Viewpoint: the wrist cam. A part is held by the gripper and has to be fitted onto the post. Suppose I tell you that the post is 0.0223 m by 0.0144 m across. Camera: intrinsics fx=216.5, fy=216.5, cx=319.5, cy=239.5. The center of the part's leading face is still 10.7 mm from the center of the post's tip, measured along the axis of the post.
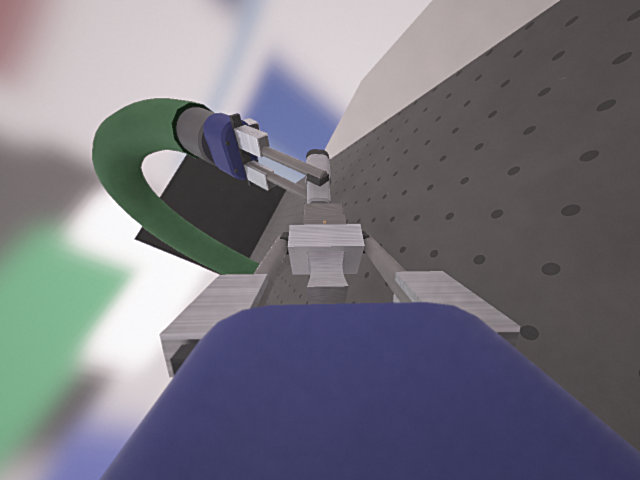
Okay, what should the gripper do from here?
Turn the part 3° clockwise, as seen from its tail end. Shift the part 4 mm to the left and 1 mm toward the viewer. Then push it straight on.
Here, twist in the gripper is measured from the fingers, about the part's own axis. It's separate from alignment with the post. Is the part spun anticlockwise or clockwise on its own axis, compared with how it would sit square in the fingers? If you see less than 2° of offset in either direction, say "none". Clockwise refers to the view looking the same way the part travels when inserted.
none
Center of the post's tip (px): (318, 205)
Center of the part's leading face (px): (323, 213)
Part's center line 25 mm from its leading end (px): (324, 235)
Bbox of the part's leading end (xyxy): [304, 203, 342, 223]
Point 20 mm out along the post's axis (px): (319, 220)
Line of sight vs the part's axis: 43°
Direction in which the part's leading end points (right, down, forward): [-0.02, -0.77, 0.64]
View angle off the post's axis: 41°
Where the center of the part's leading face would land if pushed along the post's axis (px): (323, 205)
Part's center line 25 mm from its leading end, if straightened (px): (324, 235)
